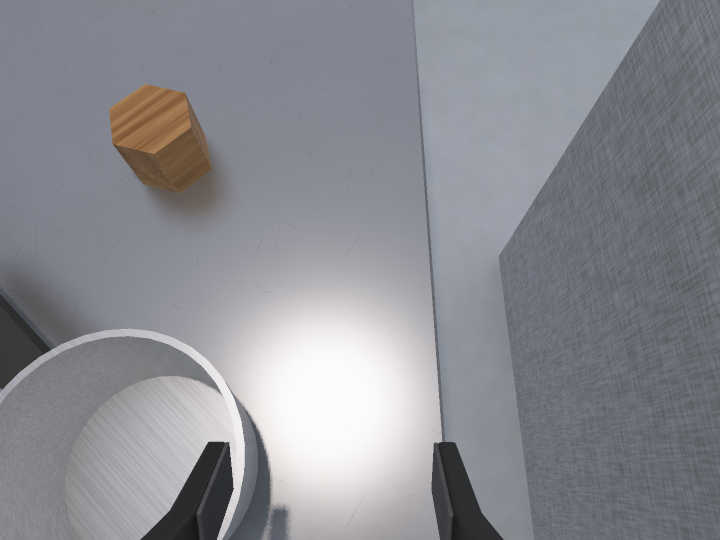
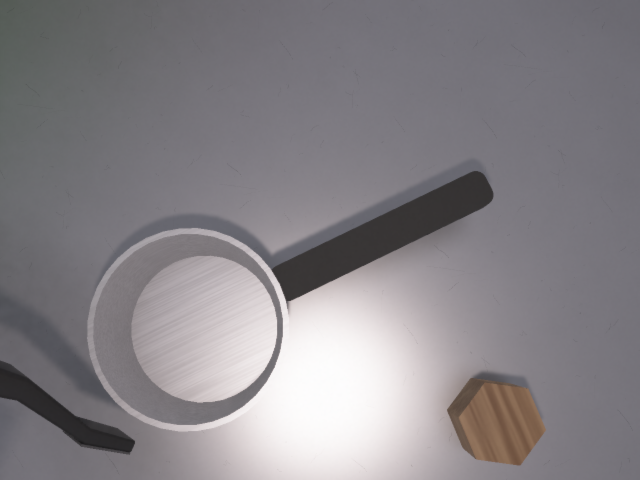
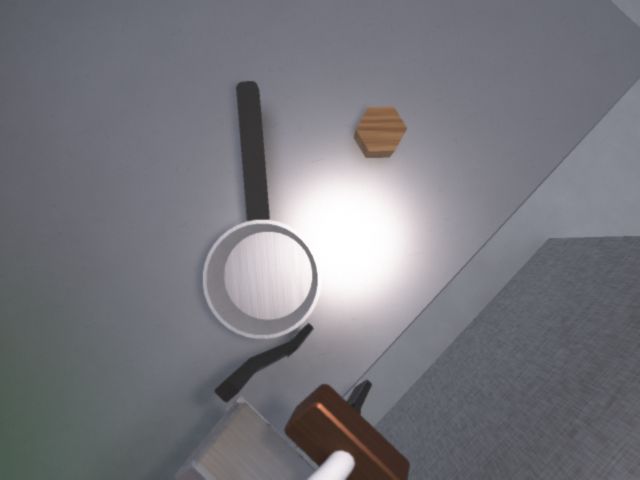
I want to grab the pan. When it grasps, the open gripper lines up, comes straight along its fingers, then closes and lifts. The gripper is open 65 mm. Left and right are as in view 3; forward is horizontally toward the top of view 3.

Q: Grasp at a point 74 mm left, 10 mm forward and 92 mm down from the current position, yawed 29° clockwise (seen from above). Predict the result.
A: A finger hits the pan on the way in.
